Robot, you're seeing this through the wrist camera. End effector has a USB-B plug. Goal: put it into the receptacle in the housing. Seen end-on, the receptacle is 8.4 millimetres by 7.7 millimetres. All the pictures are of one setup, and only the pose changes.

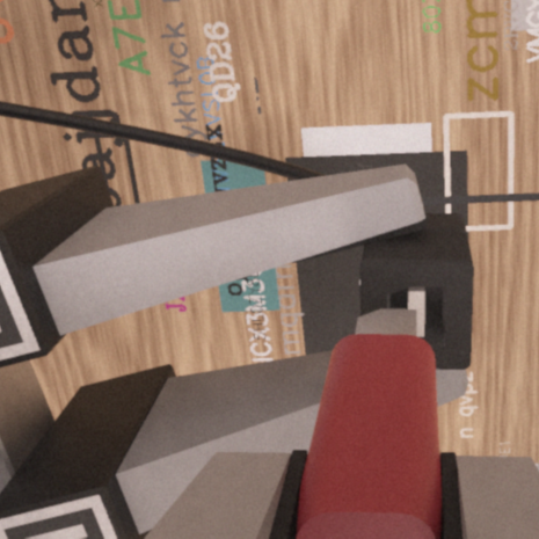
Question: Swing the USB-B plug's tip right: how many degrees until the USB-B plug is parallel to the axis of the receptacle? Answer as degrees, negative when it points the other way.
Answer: 0
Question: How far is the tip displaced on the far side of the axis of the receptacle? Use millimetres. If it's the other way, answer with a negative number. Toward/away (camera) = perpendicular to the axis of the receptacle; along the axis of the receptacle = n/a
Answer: 0.8
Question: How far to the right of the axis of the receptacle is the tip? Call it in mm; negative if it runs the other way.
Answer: -3.6
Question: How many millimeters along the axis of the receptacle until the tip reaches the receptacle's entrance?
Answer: 5.2 mm

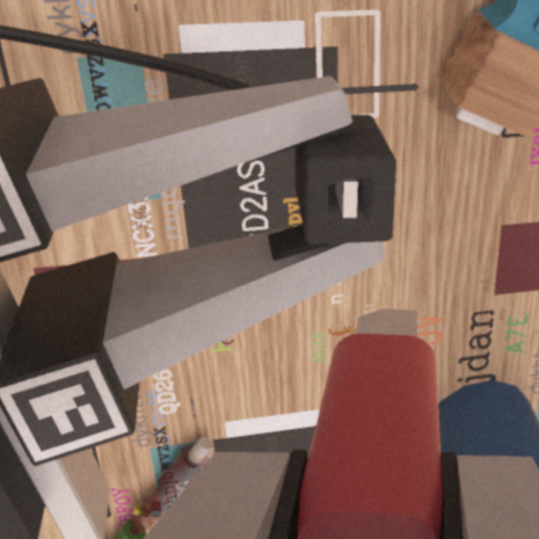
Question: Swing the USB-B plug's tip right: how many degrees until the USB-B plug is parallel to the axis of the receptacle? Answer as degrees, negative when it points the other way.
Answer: -9
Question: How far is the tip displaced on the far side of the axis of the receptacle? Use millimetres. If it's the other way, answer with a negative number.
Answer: 2.7
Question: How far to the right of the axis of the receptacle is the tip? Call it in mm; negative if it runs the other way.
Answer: -1.3
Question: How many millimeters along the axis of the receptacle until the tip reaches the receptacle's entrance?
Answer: 36.3 mm

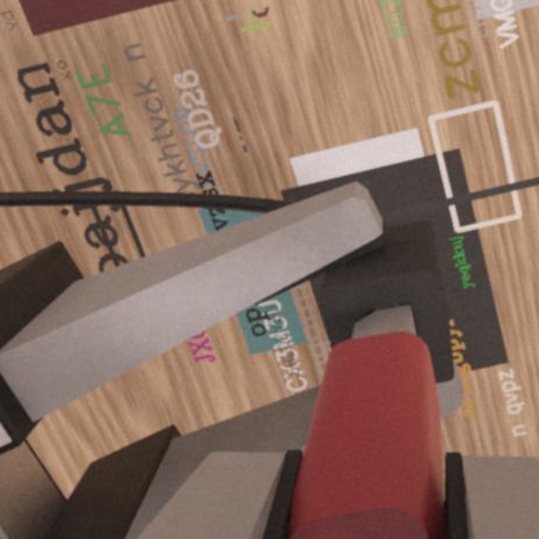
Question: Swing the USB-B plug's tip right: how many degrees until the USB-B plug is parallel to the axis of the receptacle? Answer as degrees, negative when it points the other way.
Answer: 0
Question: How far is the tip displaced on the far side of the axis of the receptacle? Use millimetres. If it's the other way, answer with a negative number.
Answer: -0.1
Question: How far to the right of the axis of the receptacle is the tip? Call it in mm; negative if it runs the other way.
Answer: 0.0
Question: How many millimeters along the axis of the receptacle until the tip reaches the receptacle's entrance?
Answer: 0.8 mm
